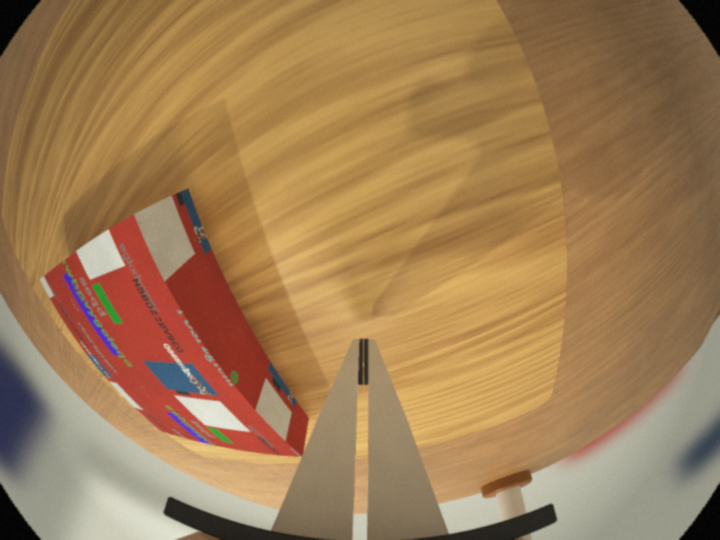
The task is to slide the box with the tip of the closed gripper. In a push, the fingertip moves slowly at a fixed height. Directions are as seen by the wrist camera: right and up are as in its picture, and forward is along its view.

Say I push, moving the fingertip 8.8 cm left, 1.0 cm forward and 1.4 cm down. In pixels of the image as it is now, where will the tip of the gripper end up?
(187, 352)

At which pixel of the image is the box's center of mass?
(158, 361)

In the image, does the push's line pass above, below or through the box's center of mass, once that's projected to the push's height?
Through it

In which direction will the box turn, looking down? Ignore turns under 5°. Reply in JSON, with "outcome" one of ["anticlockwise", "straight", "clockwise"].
{"outcome": "straight"}
